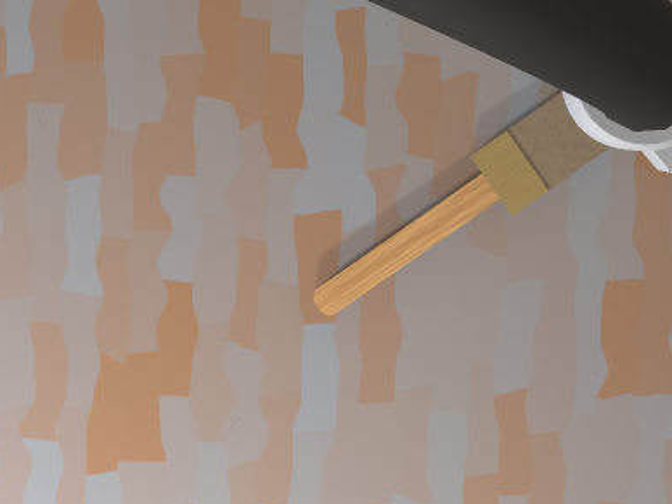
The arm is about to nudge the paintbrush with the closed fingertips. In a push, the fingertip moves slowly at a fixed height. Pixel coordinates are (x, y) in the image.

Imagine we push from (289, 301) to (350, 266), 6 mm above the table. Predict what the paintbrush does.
It slides along with almost no turn.
